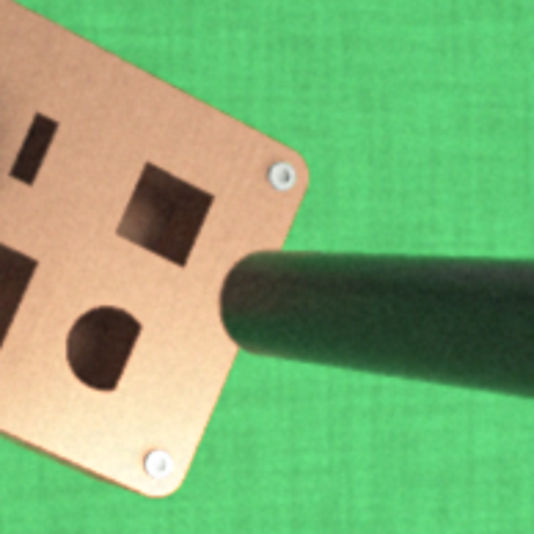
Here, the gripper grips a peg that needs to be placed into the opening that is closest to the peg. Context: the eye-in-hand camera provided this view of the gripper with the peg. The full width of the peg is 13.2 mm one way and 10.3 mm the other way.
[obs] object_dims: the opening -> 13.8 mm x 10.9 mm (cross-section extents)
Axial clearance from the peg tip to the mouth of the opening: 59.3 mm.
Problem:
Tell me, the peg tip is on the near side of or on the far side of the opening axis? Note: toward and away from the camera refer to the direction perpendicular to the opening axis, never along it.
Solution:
far side
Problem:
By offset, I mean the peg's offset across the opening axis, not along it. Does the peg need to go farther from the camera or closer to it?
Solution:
Closer to the camera, by 3.1 mm.
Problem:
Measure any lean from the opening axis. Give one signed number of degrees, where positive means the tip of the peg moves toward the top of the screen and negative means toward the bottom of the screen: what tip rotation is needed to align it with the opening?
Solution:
-3.5
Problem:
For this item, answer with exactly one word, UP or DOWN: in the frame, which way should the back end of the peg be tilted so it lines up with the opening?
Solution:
UP
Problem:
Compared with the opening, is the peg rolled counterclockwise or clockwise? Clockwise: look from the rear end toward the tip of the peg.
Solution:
counterclockwise
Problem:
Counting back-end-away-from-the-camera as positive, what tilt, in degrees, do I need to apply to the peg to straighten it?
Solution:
-6.6 degrees
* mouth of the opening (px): (107, 348)
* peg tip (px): (265, 302)
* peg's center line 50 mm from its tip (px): (518, 327)
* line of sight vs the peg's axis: 28.7 deg
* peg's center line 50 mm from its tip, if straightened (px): (467, 294)
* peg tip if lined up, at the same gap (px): (242, 354)
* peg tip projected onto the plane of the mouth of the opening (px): (125, 308)
